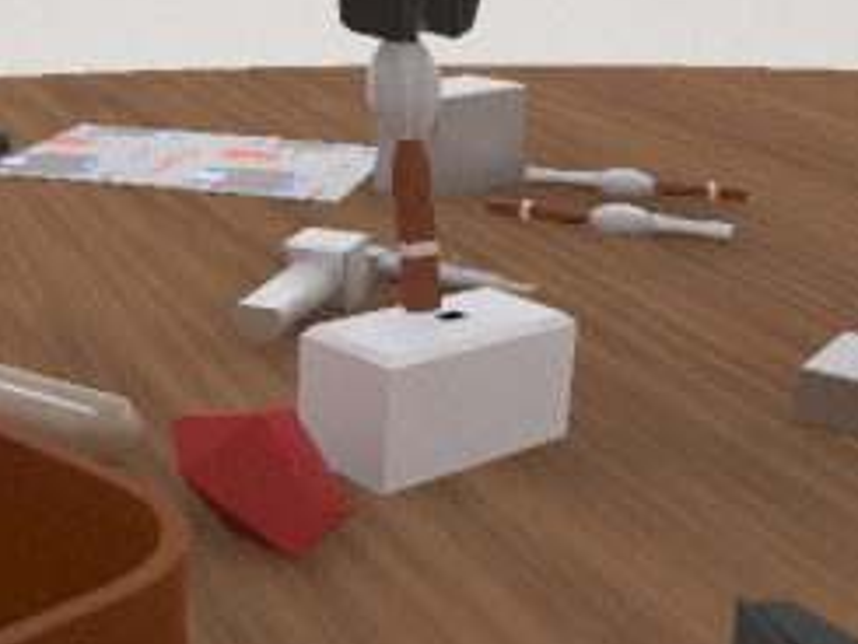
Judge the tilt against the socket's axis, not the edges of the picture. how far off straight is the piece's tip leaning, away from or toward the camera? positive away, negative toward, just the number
-9°
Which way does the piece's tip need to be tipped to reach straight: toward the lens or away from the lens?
Away from the lens, by 9°.
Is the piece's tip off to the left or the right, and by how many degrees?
The right, 8°
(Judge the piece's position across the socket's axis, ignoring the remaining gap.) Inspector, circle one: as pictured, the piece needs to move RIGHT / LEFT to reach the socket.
Right
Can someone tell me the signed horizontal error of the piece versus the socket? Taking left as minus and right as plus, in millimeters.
-5 mm
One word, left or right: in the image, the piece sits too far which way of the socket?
left
